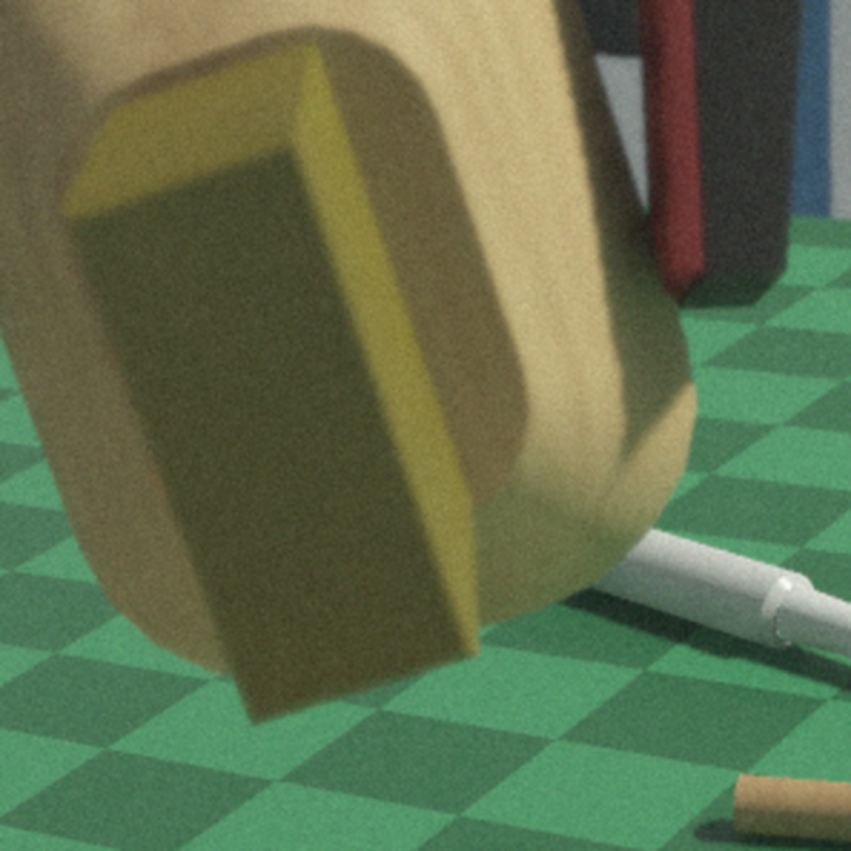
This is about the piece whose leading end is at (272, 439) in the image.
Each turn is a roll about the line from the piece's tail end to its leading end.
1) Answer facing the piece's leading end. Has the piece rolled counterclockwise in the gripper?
yes

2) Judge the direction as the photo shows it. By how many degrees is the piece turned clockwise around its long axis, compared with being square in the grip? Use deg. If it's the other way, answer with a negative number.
-16

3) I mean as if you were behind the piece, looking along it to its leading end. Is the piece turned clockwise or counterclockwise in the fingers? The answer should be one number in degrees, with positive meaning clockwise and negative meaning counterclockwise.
16
